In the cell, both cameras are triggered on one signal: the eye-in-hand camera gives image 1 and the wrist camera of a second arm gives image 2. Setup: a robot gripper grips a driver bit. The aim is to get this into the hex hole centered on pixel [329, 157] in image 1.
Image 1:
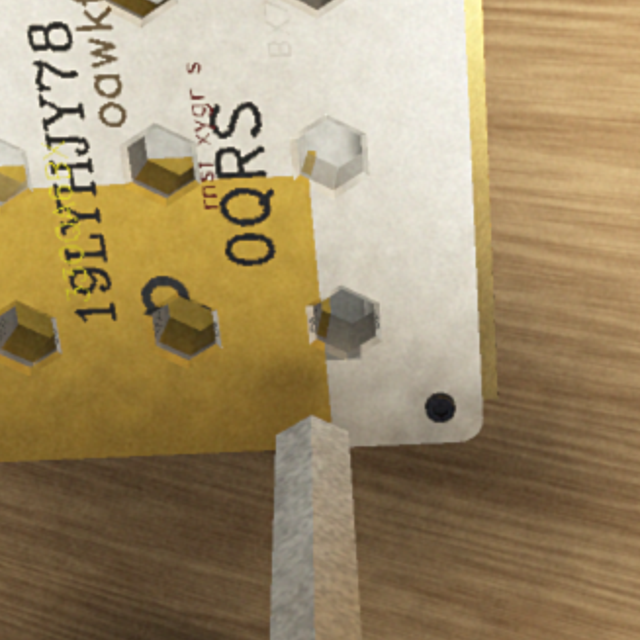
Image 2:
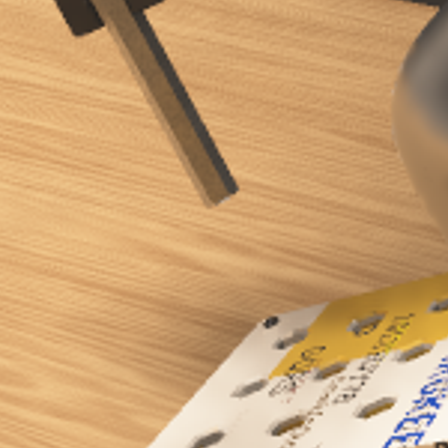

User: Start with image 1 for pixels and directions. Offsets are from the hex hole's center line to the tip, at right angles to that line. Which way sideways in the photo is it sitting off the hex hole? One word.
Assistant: right
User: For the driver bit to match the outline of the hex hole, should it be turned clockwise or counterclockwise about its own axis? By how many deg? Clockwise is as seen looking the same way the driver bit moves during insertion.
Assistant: counterclockwise, 2°
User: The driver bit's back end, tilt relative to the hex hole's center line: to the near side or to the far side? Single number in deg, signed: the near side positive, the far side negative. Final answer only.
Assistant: 0
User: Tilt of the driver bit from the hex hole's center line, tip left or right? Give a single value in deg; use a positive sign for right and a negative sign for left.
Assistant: -6
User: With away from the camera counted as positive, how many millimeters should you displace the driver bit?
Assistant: -19.6 mm
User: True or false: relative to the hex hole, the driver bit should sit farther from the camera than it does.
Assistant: False
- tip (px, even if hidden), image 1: [313, 449]
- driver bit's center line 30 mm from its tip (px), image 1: [316, 629]
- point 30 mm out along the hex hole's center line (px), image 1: [306, 243]
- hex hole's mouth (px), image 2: [251, 386]
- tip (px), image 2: [223, 199]
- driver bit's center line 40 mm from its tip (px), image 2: [130, 29]
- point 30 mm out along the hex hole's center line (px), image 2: [192, 265]
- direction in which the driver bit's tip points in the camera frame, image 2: [0.47, 0.81, 0.35]
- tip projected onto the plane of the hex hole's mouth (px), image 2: [289, 342]
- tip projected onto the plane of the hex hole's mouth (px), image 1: [339, 310]
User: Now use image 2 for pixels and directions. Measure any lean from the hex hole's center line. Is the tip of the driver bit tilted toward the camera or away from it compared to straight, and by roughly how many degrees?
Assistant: Toward the camera, 5°
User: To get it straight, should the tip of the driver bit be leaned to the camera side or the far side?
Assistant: Lean it 5° to the far side.
